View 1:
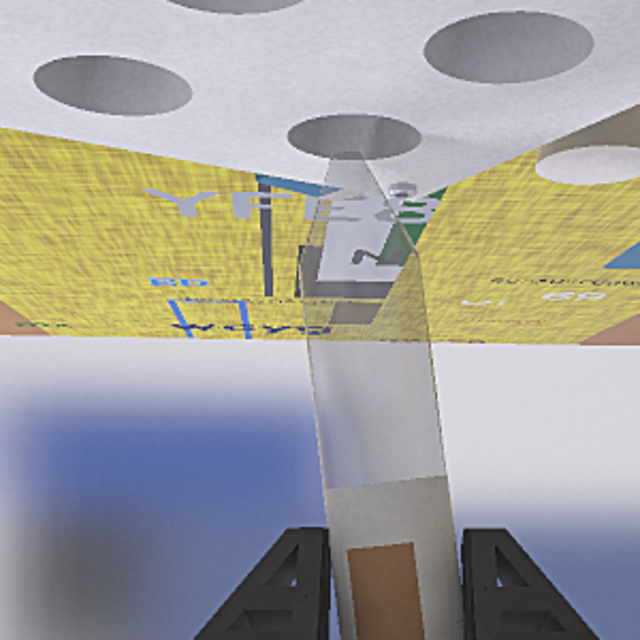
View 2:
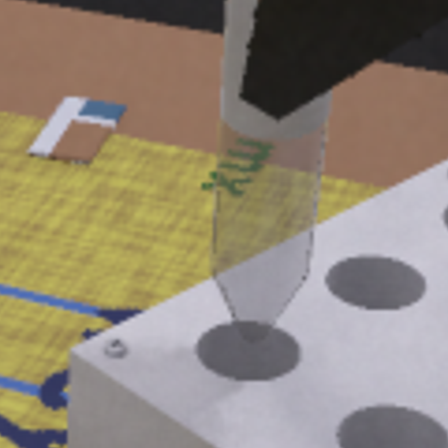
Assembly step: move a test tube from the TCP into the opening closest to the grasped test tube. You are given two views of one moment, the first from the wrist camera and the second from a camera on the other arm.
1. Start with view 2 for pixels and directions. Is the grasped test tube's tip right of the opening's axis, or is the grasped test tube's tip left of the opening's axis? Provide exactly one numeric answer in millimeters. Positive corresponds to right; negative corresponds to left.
0.5
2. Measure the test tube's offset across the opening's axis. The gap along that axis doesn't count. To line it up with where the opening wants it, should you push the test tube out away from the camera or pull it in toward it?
Pull in
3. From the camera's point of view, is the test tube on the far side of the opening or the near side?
The far side
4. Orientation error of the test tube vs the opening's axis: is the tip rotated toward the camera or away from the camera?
away
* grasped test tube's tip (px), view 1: [346, 156]
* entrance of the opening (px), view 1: [354, 138]
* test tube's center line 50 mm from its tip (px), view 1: [393, 550]
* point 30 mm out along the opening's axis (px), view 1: [353, 372]
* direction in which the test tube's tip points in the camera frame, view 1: [-0.12, -0.99, 0.08]
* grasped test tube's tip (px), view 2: [253, 334]
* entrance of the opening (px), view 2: [248, 350]
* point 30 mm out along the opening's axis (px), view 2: [268, 182]
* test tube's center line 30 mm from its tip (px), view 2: [268, 177]
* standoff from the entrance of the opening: 2.4 mm
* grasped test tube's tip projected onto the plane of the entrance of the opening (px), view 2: [251, 347]
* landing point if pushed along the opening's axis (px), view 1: [346, 137]
